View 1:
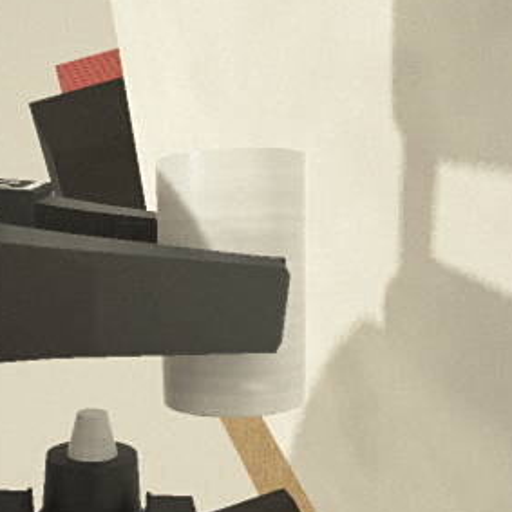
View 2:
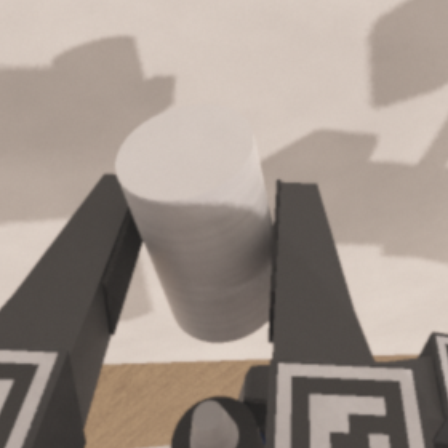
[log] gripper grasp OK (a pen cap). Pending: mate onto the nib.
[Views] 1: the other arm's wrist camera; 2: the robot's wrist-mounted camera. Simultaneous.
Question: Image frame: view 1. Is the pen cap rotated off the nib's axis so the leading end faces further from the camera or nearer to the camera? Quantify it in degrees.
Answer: 2 degrees nearer
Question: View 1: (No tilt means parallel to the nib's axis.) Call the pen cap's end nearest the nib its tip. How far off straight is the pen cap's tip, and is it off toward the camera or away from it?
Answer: 2°, toward the camera
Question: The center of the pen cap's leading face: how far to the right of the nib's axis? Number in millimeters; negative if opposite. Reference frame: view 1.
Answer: 21.1
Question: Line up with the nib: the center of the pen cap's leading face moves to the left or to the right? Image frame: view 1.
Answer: left
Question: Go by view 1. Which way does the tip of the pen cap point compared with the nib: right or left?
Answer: Right
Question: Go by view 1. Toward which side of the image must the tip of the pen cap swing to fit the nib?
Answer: Left
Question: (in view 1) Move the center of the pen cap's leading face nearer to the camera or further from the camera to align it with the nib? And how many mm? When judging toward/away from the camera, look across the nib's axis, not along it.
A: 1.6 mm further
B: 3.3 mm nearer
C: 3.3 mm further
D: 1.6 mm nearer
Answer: A
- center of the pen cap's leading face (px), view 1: [234, 401]
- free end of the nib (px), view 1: [92, 412]
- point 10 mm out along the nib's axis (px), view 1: [92, 347]
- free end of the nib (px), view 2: [207, 415]
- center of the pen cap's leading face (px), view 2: [227, 289]
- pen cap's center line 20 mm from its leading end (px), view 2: [205, 214]
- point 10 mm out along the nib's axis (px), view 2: [197, 376]
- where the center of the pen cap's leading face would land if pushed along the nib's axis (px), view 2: [230, 299]
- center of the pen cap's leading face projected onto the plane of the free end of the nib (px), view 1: [233, 419]
